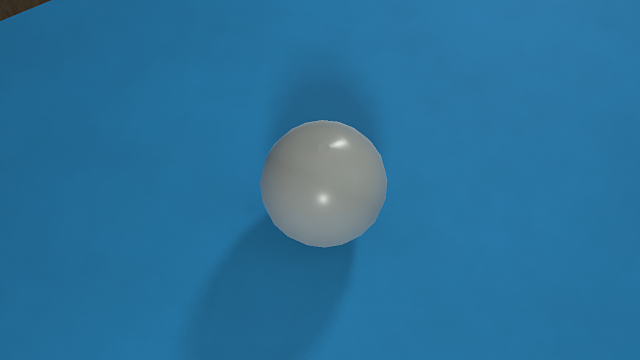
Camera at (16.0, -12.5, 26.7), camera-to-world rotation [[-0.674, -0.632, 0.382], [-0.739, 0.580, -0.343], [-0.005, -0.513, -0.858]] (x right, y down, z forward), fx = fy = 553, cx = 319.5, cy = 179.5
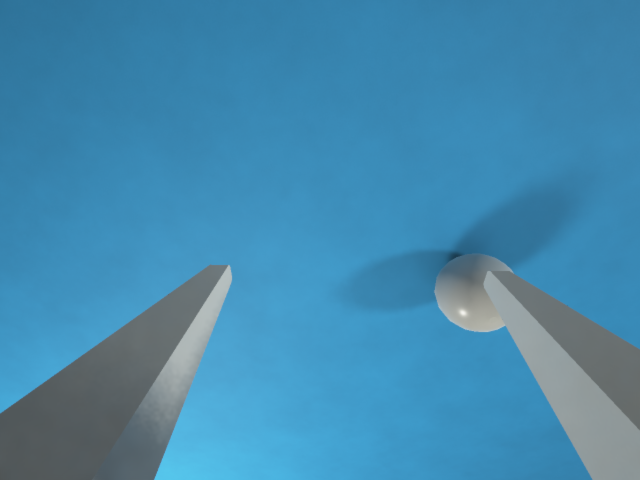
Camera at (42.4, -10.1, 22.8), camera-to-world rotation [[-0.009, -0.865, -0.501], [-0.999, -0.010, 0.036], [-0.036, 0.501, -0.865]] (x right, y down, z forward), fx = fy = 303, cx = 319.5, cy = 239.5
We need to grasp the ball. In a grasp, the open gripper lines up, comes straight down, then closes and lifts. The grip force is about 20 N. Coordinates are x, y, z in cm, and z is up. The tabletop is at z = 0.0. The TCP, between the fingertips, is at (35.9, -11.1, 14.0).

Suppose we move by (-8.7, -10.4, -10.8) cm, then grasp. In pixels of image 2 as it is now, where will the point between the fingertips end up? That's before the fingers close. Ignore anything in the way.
(472, 283)

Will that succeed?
Yes.
